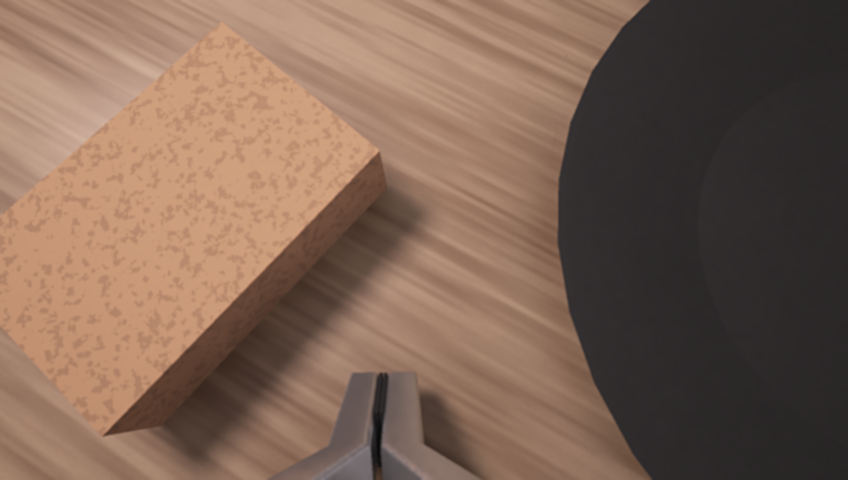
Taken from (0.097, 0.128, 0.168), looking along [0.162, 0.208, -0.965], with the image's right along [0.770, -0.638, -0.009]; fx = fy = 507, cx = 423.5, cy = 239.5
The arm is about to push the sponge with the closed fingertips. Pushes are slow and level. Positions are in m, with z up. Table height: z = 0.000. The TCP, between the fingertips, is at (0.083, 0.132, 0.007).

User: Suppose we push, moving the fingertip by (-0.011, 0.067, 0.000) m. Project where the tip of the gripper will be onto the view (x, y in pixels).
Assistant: (231, 256)

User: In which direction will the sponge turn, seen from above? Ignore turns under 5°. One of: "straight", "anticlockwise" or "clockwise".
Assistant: straight

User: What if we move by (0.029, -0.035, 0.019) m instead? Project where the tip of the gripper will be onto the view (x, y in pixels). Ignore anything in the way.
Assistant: (546, 435)
